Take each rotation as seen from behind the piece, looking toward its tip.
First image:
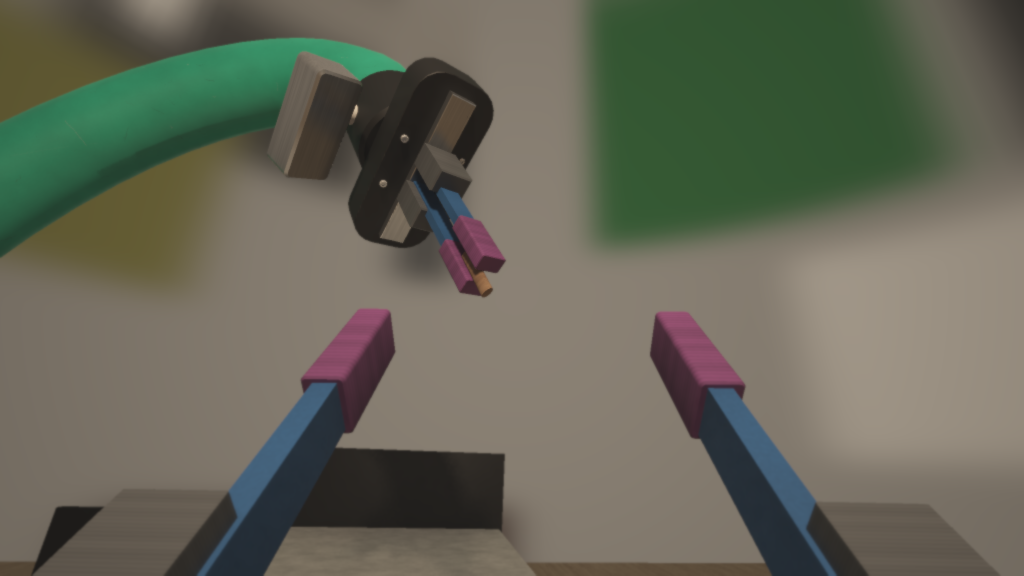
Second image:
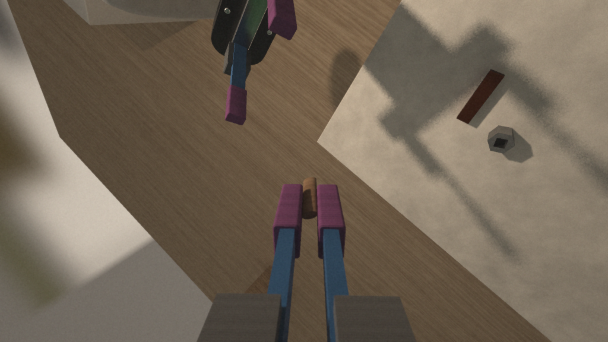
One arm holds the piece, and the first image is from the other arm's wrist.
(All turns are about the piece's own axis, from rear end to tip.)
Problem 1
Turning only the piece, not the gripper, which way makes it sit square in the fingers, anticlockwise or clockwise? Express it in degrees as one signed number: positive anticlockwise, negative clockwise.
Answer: -17
